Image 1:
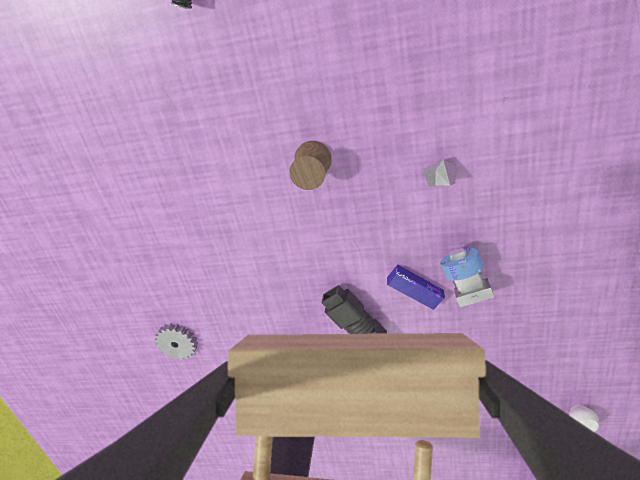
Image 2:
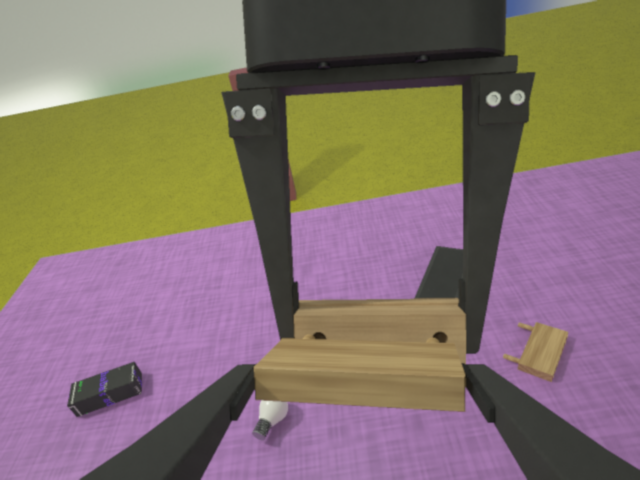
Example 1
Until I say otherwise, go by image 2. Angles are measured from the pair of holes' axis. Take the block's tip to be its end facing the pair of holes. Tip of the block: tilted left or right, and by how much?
Right by 5°

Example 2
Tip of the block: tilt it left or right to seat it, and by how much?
Left by 5°

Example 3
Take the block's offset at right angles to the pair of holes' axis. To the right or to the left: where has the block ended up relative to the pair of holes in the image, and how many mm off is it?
To the left, 4 mm

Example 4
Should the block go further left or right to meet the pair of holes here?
right

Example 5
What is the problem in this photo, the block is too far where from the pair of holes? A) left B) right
A
